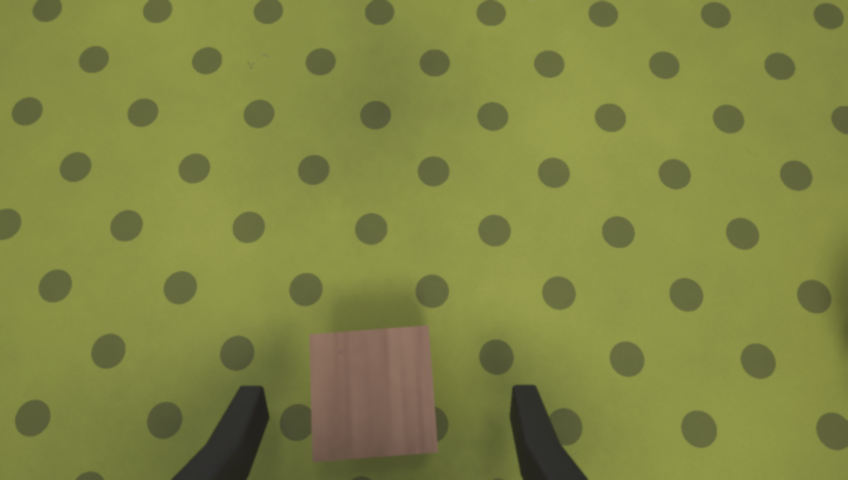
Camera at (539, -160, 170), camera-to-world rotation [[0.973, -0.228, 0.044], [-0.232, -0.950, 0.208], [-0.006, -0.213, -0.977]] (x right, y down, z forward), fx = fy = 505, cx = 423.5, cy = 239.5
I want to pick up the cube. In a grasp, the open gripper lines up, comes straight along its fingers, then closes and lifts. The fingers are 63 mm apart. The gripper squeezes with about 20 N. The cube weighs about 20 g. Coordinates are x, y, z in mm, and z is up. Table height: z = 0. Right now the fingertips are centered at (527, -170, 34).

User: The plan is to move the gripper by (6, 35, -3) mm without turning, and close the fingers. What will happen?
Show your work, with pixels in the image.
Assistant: Open fingertips: (270, 269) and (496, 268)
Their height above the table: 31 mm
Way in: clear.
Between the pads: nothing. They close 5 mm to the side of it.
Answer: The fingers miss it, and close on air.

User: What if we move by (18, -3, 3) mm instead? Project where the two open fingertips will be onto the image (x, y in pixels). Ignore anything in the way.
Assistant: (334, 398) and (583, 397)

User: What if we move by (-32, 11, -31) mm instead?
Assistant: (192, 382) and (389, 382)
